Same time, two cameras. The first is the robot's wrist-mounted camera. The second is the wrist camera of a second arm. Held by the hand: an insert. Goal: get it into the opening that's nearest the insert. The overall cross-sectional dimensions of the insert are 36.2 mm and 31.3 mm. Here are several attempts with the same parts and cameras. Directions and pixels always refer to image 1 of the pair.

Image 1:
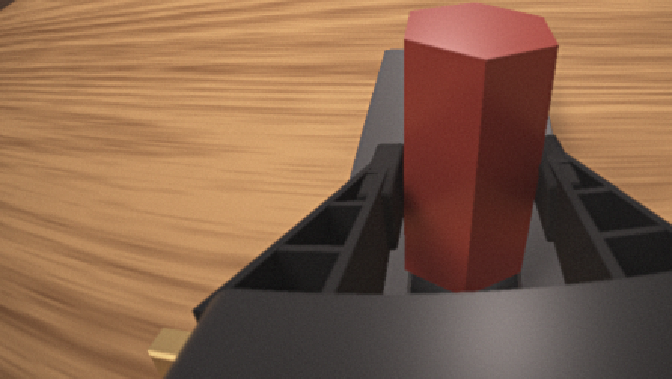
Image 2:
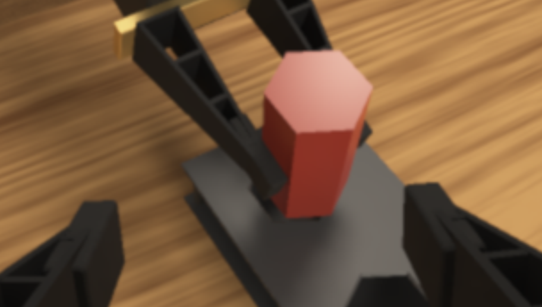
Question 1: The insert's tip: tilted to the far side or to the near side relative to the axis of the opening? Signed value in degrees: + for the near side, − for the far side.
6

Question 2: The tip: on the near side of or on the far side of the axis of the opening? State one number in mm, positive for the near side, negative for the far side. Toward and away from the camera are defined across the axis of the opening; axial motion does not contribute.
-6.8

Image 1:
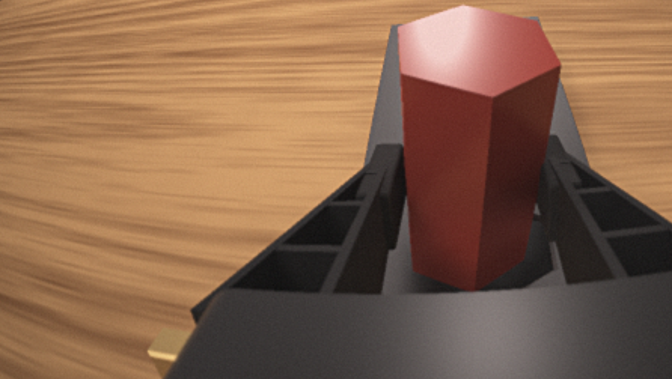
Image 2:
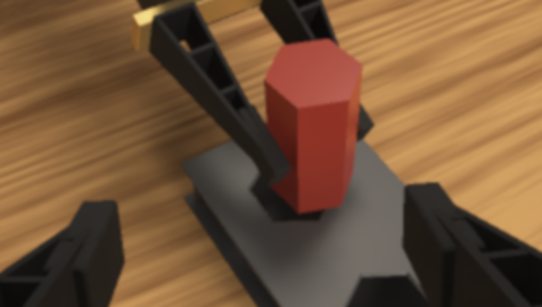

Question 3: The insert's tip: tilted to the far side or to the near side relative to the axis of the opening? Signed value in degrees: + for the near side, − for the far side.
-2

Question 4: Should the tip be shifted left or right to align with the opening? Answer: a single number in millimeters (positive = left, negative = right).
-8.9

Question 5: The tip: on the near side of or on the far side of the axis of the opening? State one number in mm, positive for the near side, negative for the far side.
-1.4

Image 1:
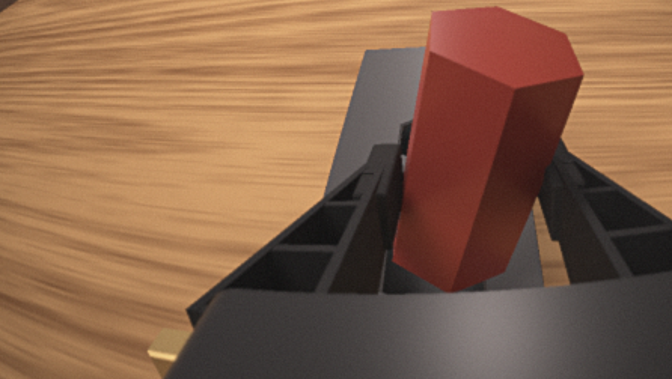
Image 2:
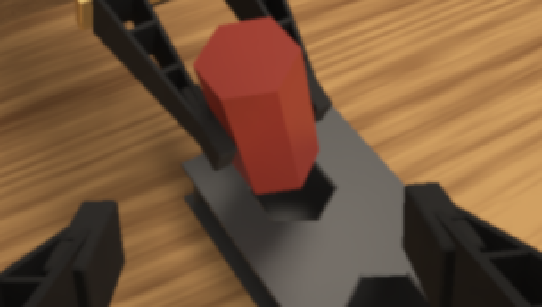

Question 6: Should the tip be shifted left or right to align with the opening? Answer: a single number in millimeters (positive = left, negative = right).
5.8

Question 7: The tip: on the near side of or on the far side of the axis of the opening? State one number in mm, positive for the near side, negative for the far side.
6.4

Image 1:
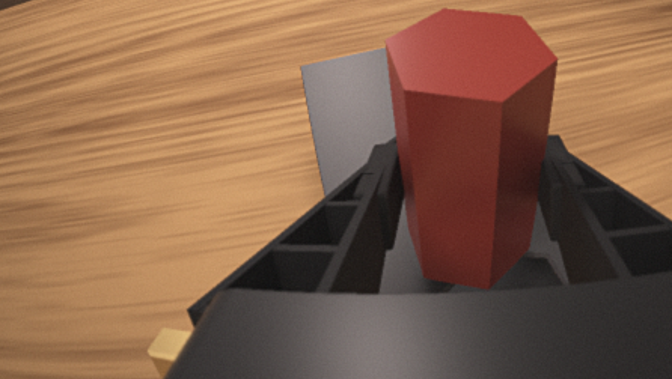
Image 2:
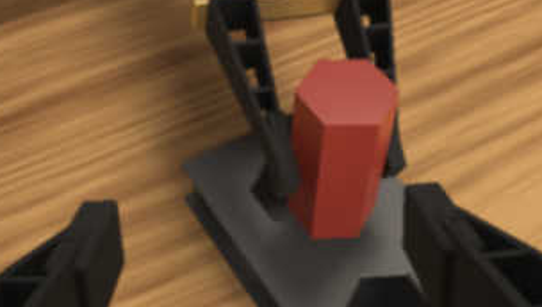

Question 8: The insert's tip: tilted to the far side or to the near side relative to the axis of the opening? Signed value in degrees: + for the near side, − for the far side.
-2

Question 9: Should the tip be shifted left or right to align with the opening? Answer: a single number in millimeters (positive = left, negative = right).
-12.7

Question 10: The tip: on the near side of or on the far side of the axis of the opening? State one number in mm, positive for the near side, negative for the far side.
-15.7

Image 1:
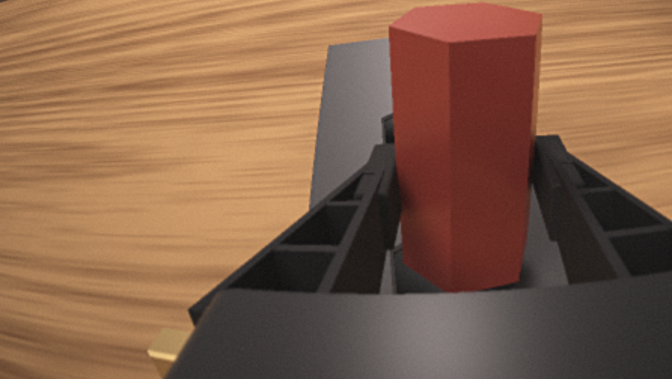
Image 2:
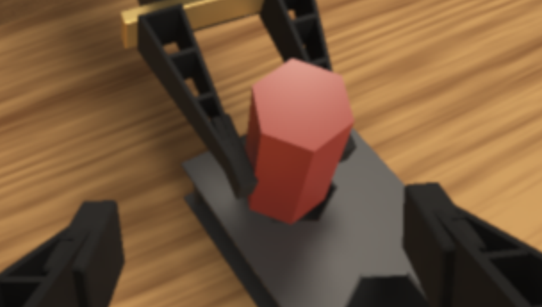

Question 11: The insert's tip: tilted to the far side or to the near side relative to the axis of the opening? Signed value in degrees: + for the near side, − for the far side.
11

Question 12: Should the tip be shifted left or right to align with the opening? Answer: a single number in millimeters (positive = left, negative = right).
5.3

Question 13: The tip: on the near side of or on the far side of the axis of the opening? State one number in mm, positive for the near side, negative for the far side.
-0.4

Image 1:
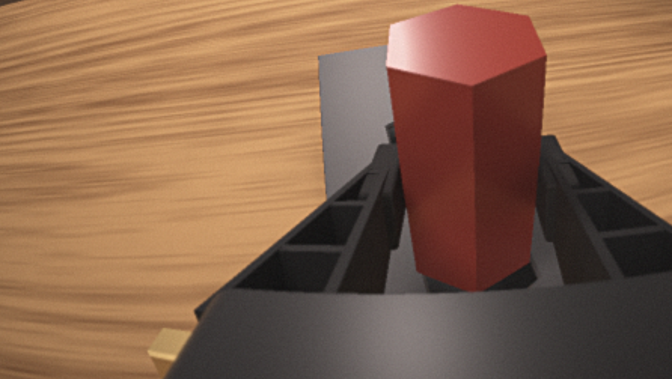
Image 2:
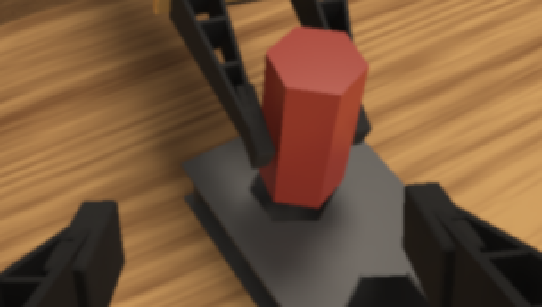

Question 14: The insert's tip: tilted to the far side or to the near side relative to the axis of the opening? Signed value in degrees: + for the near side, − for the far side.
0

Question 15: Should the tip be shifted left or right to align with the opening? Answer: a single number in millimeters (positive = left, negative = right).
-2.2

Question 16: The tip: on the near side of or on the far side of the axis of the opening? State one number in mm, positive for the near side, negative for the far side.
-0.8
